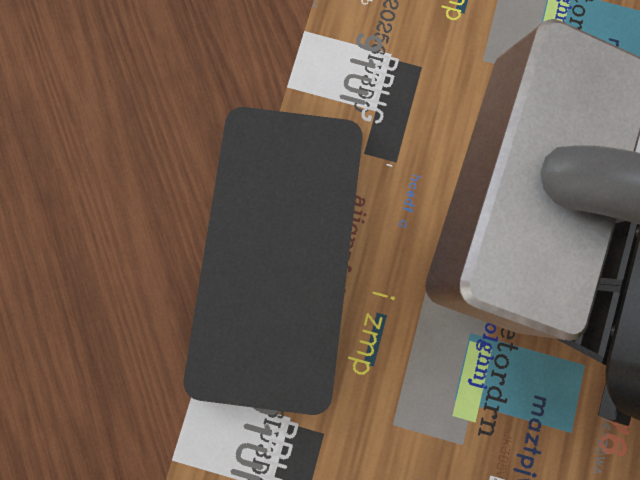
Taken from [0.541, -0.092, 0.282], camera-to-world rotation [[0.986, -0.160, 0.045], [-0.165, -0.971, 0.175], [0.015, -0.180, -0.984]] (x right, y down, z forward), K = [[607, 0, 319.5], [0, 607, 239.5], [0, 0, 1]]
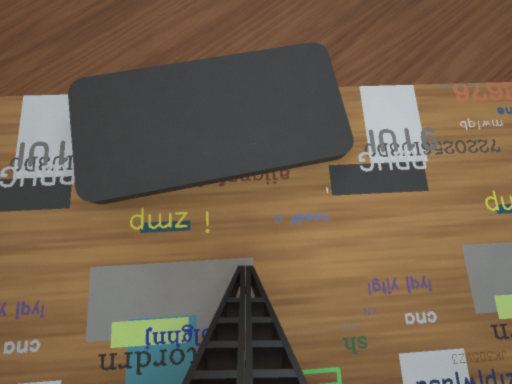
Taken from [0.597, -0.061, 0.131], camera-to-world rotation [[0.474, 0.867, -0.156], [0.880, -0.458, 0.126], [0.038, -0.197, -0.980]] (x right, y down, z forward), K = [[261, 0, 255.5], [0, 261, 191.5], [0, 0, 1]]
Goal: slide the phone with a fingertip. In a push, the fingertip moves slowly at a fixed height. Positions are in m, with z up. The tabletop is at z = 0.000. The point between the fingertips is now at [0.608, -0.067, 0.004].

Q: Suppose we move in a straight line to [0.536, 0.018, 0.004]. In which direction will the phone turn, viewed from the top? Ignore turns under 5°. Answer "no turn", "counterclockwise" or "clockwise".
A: counterclockwise

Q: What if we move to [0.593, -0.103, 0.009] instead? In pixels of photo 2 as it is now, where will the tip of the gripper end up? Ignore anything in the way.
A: [157, 283]

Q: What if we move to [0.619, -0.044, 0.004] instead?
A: [300, 269]
